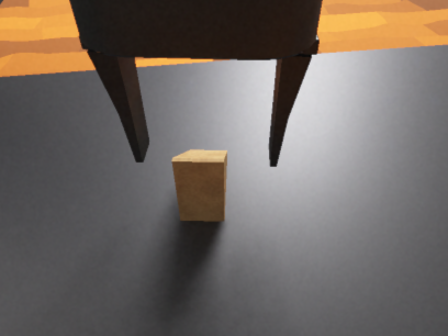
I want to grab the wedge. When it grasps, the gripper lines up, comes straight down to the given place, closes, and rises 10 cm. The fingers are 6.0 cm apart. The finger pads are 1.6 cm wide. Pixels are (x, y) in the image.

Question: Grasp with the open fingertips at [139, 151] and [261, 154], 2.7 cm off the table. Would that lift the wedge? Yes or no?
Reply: Yes
